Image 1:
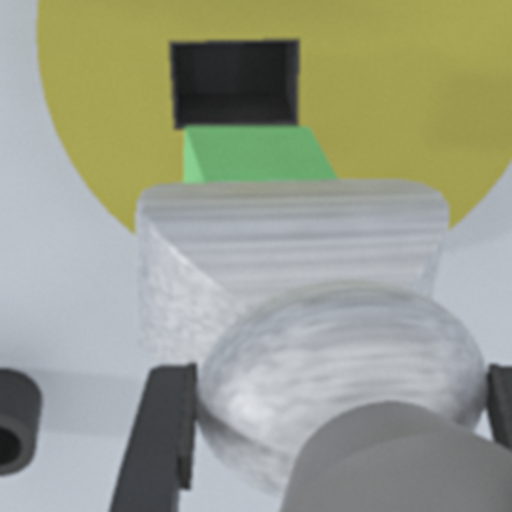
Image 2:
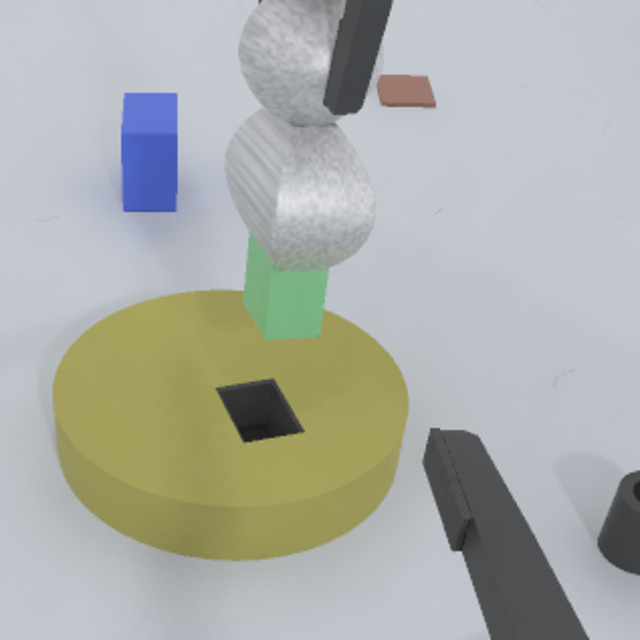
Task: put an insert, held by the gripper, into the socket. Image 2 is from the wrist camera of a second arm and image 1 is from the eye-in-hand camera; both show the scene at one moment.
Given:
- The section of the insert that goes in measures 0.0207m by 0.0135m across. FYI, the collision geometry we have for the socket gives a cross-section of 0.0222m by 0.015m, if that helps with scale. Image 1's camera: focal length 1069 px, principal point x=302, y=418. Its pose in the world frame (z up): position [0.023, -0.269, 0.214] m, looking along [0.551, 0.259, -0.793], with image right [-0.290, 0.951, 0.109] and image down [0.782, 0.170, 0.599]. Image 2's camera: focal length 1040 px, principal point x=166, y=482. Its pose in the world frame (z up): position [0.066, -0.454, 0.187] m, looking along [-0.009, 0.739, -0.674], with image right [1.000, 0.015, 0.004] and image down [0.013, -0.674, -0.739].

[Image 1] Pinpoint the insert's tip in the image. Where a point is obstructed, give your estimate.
x=244, y=162
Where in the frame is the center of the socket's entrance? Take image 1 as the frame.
x=235, y=85
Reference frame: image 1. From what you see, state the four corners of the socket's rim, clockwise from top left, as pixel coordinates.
x=172, y=45, x=295, y=42, x=294, y=122, x=177, y=125
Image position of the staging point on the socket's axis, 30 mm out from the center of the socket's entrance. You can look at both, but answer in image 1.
x=246, y=149
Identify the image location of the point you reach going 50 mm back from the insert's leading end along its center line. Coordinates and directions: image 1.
x=319, y=339
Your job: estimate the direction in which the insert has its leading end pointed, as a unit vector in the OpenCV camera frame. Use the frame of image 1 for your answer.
[-0.24, -0.65, 0.73]
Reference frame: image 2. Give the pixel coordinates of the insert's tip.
x=280, y=321
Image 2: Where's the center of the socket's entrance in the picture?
x=259, y=409
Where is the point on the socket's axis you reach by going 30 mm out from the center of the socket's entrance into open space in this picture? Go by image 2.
x=267, y=311
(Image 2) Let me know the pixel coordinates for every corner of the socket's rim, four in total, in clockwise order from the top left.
x=218, y=389, x=272, y=380, x=301, y=430, x=245, y=440
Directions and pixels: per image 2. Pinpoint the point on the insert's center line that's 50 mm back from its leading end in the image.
x=303, y=110
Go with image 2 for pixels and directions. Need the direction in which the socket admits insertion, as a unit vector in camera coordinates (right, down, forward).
[0.00, 0.74, 0.67]
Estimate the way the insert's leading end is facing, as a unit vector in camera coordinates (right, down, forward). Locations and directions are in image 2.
[-0.04, 0.83, 0.55]
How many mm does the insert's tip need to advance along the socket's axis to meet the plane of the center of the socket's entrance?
27 mm
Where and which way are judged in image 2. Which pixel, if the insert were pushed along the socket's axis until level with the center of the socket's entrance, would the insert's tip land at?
x=272, y=407
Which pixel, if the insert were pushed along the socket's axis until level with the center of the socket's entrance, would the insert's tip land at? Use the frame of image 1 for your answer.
x=234, y=103
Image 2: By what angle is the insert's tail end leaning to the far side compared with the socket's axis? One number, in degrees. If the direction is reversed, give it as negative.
9
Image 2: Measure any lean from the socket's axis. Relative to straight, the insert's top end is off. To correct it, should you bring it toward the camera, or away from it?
toward
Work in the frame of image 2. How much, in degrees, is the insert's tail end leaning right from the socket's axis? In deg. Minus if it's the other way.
1
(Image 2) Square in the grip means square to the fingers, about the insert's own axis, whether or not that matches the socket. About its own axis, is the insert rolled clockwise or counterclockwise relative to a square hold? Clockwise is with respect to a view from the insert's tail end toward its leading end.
Clockwise
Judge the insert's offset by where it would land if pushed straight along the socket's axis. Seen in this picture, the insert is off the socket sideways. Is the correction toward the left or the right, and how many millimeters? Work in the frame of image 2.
Toward the left, 3 mm
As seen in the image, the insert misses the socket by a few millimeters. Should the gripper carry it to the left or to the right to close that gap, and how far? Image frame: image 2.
To the left, 3 mm
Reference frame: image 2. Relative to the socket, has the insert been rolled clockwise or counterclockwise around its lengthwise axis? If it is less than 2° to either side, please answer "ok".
Clockwise
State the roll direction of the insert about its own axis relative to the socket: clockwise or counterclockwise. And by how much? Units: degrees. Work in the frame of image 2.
Clockwise, 5°
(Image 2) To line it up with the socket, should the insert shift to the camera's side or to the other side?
the camera's side
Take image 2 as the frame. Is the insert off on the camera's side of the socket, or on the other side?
the other side
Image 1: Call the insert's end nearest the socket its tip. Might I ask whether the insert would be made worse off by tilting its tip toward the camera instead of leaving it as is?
Yes
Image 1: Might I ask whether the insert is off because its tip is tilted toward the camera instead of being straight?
Yes
